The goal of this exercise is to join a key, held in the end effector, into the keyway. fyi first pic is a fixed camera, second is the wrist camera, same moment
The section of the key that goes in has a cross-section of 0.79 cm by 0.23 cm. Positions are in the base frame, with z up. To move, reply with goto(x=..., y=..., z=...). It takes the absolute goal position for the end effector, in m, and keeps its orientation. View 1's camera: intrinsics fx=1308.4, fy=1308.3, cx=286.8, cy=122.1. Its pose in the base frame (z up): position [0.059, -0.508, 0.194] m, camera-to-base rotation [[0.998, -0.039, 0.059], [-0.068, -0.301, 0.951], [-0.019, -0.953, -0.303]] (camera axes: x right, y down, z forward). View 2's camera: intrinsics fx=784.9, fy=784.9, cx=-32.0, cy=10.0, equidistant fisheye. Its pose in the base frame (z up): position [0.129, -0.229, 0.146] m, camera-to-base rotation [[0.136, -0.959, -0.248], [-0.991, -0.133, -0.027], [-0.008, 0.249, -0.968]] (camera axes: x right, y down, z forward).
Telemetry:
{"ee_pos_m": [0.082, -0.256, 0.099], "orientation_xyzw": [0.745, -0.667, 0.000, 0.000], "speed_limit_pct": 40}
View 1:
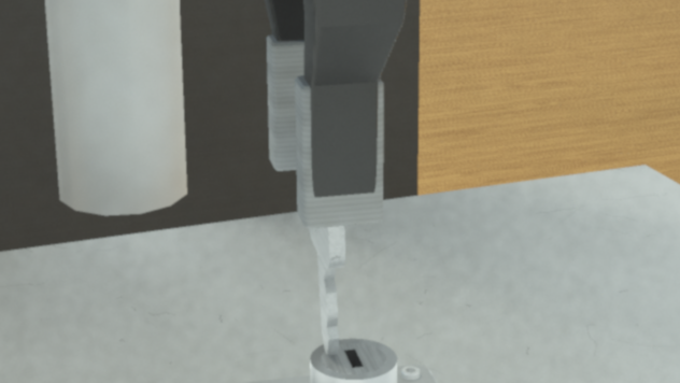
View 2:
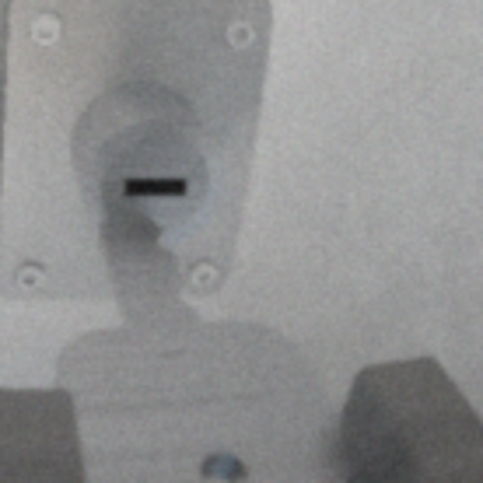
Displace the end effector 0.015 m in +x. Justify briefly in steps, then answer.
Now at [0.082, -0.256, 0.099]
Move by [0.015, 0.000, 0.000]
x: 0.082 + 0.015 = 0.097
y: -0.256 + 0.000 = -0.256
z: 0.099 + 0.000 = 0.099
Answer: goto(x=0.097, y=-0.256, z=0.099)
